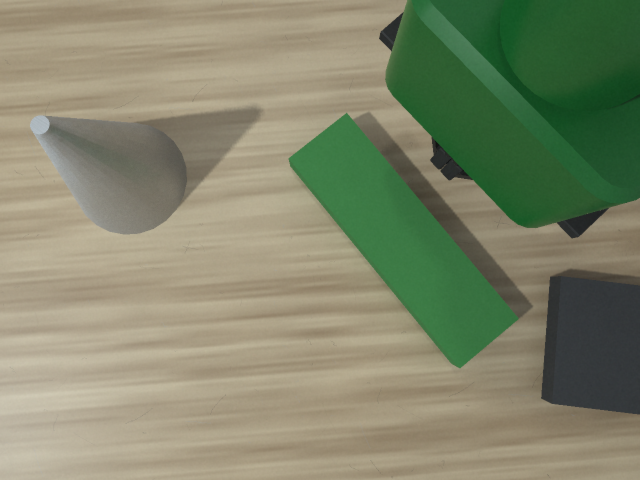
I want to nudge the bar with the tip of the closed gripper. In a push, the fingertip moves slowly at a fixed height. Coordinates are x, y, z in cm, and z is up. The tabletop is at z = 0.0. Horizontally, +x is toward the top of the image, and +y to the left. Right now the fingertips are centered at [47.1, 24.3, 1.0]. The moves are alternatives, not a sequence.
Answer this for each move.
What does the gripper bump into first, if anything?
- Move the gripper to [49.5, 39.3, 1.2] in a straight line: The bar
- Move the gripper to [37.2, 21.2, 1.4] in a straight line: The bar
